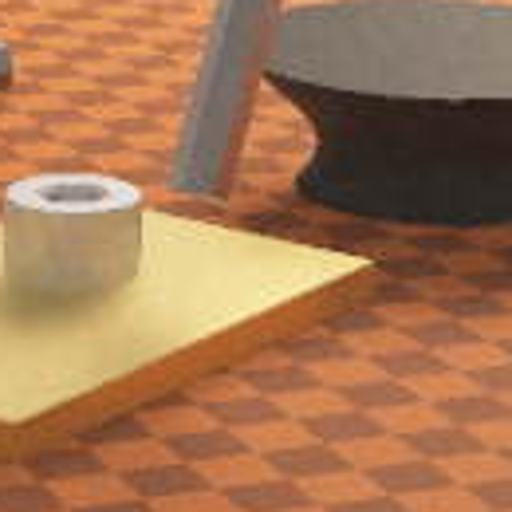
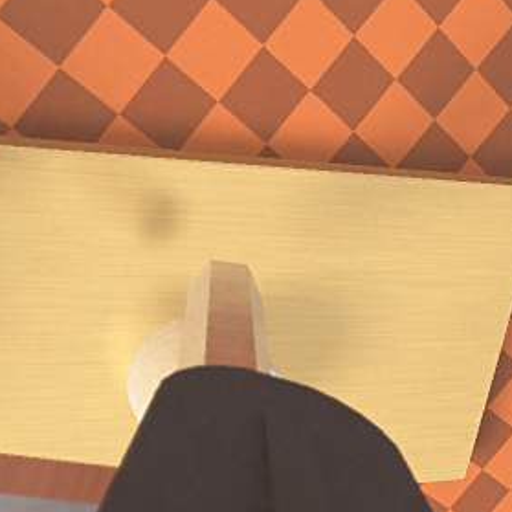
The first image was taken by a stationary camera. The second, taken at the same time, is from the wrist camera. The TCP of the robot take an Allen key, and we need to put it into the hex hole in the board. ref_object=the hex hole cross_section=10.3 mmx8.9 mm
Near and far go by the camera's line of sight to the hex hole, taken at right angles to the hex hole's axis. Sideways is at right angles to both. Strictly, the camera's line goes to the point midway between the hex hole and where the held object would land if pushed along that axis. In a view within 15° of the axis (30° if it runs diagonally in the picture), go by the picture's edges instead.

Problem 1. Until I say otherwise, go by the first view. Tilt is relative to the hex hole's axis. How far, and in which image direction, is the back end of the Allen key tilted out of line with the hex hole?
14° to the right
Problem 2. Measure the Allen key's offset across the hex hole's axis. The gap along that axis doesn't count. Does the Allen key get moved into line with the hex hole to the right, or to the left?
left
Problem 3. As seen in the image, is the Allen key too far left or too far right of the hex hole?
Too far right
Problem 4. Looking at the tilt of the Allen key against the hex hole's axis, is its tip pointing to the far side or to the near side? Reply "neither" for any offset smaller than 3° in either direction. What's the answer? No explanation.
near side
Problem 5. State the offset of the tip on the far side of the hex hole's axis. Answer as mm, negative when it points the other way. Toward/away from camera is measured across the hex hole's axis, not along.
-9.3
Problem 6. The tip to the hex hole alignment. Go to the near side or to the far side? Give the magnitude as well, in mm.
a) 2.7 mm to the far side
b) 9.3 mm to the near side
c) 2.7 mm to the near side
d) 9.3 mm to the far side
d
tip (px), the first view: (195, 197)
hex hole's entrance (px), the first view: (73, 192)
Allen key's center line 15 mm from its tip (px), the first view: (221, 104)
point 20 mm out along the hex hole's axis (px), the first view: (75, 70)
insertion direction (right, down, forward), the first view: [-0.03, 0.97, 0.25]
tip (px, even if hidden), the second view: (225, 291)
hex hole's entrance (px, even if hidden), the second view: (219, 416)
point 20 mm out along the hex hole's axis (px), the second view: (271, 498)
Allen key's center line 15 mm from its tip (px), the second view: (225, 329)
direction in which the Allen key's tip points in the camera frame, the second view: [-0.02, -0.25, 0.97]
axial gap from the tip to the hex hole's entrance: 2.4 mm
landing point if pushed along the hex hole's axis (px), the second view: (219, 284)
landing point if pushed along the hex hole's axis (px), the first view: (195, 212)
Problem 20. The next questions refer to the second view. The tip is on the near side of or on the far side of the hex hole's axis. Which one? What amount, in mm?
near side, 18.2 mm
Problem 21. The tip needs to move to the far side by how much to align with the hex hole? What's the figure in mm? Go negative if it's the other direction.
18.2
